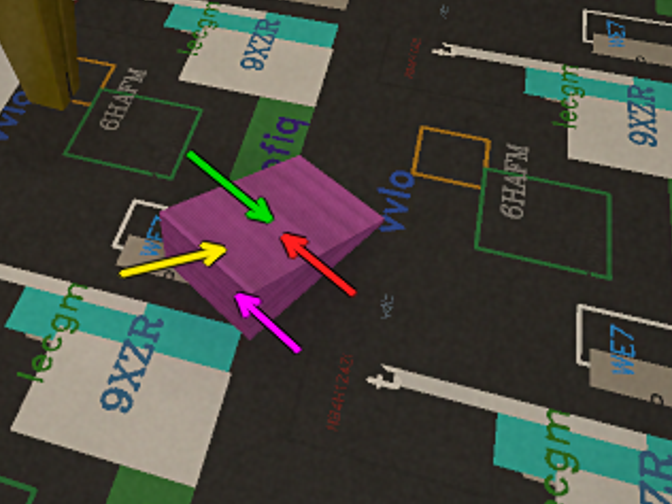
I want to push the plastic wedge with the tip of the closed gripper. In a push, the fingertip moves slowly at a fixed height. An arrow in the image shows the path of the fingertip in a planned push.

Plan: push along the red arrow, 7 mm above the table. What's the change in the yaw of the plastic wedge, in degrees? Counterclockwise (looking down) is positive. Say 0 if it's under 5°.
29
